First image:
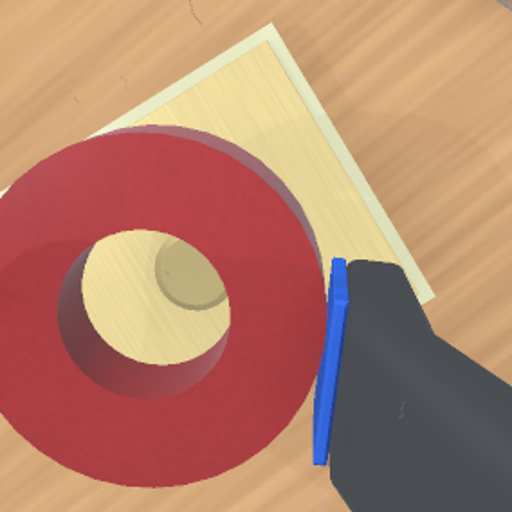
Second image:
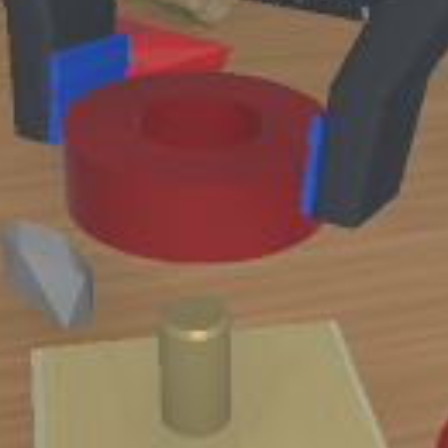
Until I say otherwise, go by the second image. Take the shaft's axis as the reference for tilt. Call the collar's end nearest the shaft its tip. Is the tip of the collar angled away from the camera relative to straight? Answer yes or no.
no

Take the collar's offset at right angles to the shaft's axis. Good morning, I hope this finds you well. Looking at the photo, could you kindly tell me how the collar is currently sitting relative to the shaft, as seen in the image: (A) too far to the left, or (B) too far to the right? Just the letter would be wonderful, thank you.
B

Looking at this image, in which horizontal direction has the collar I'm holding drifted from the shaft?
To the right.

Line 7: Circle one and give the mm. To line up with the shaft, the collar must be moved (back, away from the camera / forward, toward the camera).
Back, away from the camera, 2.6 mm

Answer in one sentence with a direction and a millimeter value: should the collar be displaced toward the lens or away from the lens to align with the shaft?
It should be displaced 2.6 mm away from the lens.

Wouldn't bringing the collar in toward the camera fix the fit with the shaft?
No
